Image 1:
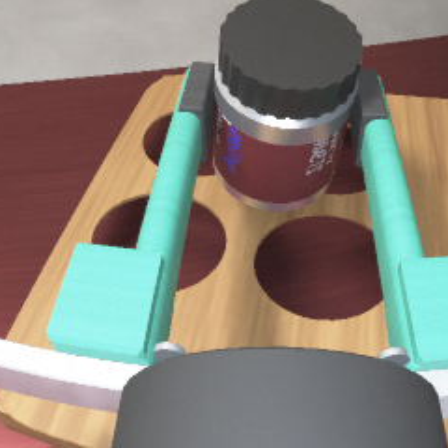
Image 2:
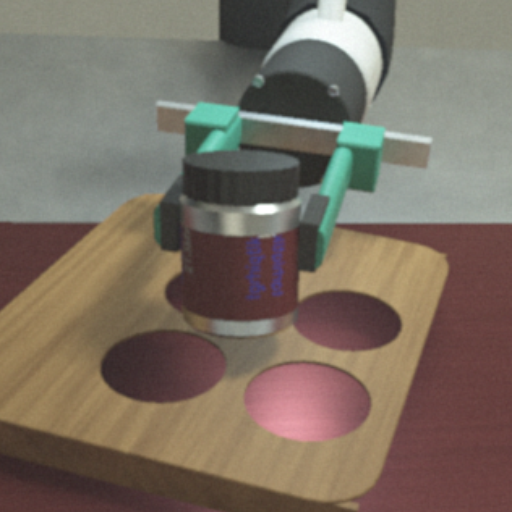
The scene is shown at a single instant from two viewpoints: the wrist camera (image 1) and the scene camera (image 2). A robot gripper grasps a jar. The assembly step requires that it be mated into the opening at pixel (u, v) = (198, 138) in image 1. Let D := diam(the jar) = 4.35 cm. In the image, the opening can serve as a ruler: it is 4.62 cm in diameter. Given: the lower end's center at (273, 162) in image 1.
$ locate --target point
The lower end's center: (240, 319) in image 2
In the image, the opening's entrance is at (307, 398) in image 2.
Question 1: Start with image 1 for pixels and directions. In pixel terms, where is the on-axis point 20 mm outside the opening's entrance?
(195, 99)
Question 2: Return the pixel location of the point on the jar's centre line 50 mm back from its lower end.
(288, 63)
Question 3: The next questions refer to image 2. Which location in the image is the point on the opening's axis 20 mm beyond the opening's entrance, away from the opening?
(311, 353)
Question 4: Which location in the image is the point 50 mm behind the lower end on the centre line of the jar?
(240, 189)
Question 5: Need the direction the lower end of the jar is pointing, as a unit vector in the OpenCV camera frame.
[-0.04, 0.92, 0.38]
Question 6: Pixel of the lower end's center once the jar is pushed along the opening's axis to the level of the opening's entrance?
(240, 345)
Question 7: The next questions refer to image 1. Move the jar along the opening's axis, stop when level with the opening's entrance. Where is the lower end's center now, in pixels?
(272, 186)
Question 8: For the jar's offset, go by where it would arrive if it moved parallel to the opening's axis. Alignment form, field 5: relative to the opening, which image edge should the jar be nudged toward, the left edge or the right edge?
Left edge
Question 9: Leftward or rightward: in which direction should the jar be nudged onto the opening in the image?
Leftward
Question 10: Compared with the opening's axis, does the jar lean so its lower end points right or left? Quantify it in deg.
Left, 2.9°
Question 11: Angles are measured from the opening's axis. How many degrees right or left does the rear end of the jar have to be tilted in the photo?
2.9° left.
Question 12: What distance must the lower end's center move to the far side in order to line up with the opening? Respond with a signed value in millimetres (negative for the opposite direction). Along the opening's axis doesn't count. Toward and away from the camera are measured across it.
29.0
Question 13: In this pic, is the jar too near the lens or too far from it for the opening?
Too near
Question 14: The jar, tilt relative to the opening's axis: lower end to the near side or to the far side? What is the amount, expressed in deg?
Far side, 13.0°
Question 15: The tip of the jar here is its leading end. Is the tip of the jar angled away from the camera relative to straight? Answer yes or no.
yes
